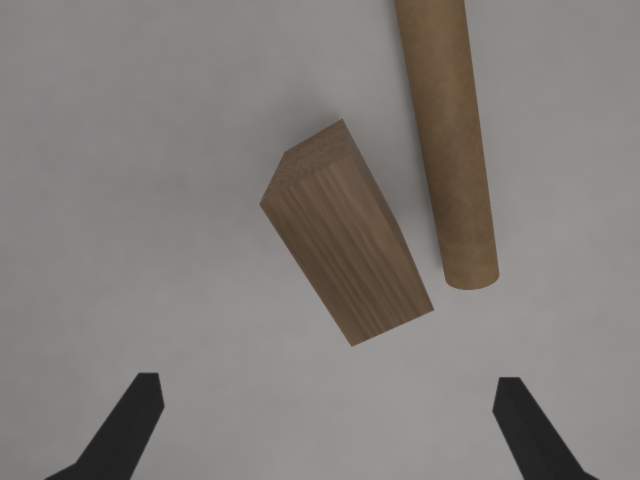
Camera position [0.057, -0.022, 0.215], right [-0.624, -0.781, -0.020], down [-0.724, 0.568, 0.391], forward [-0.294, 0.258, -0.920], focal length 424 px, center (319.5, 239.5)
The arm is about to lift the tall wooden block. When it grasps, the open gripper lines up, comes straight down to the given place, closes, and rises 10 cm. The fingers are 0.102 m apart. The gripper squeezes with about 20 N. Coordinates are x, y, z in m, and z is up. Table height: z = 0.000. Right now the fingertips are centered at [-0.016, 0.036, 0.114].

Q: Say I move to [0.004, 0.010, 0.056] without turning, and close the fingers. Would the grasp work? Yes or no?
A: Yes
